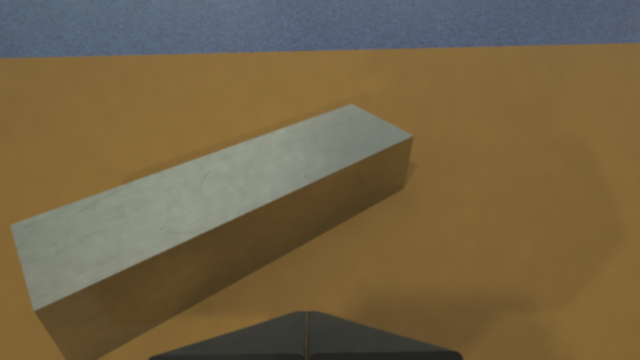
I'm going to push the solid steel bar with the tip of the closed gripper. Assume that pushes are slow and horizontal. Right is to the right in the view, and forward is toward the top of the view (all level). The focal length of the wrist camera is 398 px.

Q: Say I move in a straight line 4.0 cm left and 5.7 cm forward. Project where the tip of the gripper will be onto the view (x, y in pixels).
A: [218, 210]

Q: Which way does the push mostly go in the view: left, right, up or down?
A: up

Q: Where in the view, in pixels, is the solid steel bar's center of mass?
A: [249, 202]

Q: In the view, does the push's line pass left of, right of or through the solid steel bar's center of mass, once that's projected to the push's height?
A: Left of it

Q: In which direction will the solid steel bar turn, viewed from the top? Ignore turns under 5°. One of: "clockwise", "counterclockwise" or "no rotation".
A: clockwise
